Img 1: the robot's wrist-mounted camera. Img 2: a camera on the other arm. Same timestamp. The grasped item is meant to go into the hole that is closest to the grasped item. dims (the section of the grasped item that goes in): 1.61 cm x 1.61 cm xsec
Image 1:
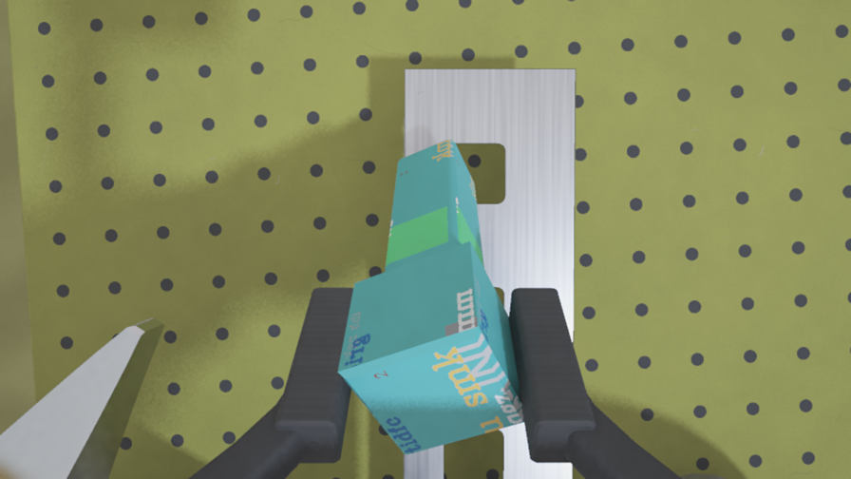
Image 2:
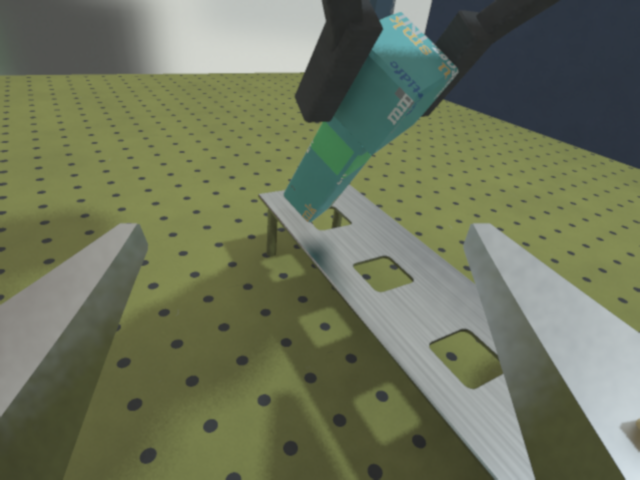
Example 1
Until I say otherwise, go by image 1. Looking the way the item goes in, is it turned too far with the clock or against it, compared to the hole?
Against it
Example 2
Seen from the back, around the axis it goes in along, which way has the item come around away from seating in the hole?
Counterclockwise
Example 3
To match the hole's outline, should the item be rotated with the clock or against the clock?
with
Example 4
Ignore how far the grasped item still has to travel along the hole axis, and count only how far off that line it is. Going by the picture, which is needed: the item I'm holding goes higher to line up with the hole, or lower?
higher
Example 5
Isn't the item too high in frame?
No
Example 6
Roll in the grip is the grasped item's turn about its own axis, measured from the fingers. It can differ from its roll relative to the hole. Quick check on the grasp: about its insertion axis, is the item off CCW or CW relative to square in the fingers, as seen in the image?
CCW
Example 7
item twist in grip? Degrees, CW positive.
-24°
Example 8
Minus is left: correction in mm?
10.9 mm
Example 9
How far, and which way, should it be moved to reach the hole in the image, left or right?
10.9 mm right
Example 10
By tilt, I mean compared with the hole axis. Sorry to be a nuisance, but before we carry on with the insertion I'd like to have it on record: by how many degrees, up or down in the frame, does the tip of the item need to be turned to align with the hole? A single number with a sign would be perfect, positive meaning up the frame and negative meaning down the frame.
-33°
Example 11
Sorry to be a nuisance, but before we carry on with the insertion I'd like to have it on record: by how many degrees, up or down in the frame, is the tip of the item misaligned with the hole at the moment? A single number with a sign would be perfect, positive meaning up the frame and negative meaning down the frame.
+33°
